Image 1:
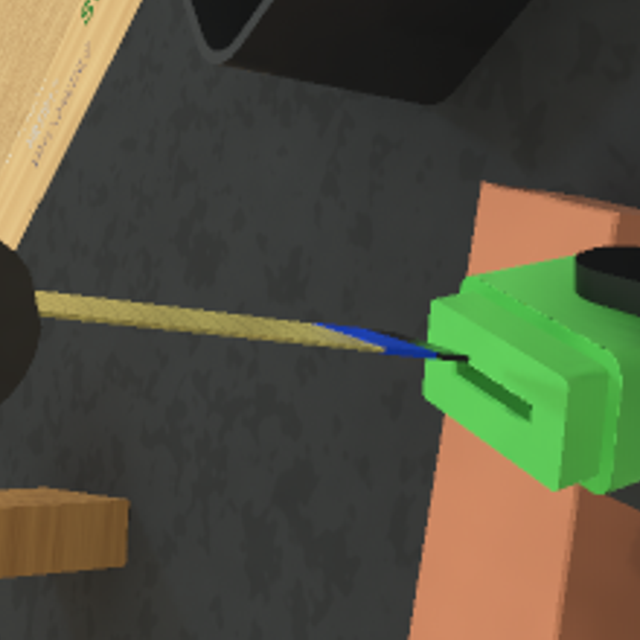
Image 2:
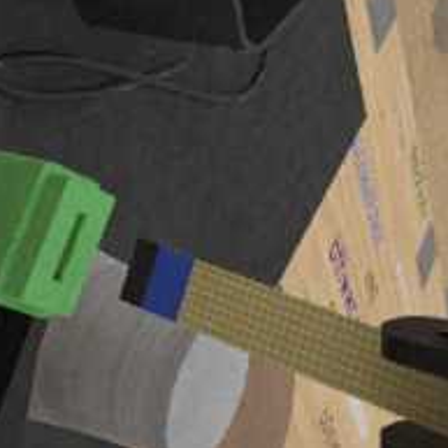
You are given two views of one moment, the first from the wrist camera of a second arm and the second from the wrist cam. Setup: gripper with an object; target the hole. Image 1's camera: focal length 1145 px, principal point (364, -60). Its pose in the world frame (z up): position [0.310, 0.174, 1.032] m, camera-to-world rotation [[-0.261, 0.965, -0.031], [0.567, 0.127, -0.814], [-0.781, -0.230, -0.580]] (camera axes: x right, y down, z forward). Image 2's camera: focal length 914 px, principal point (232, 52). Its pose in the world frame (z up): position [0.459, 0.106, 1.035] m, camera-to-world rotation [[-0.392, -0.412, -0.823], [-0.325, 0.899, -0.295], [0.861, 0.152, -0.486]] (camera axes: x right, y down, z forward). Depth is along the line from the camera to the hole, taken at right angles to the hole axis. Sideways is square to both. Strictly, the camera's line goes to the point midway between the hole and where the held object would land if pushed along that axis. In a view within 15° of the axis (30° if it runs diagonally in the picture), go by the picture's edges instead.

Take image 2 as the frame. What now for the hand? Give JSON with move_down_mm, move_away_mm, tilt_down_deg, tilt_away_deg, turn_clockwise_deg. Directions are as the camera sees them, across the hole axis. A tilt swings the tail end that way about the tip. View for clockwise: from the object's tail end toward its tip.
{"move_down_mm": -0.4, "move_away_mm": -5.6, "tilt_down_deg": -4, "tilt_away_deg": -17, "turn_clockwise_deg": 10}

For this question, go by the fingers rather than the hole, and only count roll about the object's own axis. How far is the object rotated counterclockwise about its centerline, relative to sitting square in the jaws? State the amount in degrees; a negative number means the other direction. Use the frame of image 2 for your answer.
-13

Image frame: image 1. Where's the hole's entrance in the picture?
(490, 389)

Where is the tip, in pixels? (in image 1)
(430, 347)

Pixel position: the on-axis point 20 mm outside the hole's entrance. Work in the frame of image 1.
(307, 440)

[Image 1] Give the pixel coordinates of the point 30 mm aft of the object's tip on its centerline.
(142, 314)

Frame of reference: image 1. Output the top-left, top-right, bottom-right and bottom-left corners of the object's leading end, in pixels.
(395, 332), (469, 355), (468, 362), (394, 338)

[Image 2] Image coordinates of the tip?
(129, 268)

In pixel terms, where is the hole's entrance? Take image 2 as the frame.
(70, 247)

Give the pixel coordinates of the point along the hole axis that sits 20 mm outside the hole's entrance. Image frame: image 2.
(164, 276)

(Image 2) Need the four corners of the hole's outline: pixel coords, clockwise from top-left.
(79, 212), (86, 215), (60, 282), (53, 279)

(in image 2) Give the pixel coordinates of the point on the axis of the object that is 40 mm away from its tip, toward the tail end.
(382, 368)

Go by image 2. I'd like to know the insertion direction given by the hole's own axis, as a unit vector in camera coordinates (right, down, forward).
[-0.75, -0.06, 0.65]

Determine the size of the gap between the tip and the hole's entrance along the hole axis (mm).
7.7 mm

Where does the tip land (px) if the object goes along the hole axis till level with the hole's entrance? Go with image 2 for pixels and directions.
(95, 257)

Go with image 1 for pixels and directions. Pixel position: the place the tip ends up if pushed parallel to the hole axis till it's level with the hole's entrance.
(496, 331)
